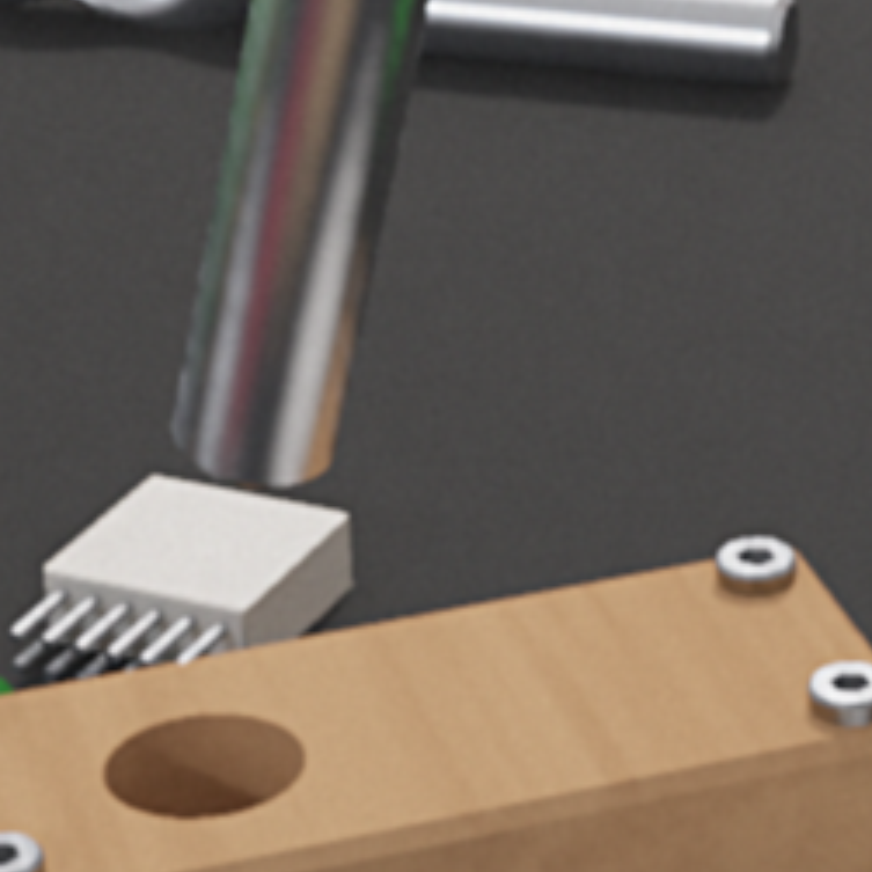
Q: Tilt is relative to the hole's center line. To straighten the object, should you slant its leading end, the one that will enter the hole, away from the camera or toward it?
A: toward
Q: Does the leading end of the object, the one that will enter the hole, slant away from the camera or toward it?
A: away
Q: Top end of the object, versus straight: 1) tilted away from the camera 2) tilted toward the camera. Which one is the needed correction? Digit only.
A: 1
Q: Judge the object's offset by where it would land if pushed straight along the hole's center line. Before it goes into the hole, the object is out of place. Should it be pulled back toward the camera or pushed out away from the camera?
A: Pulled back
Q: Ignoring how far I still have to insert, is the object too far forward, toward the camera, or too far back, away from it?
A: It's too far back.
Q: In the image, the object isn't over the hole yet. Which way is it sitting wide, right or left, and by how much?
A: Right, 5.3 mm
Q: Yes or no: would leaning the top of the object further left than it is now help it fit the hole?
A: yes
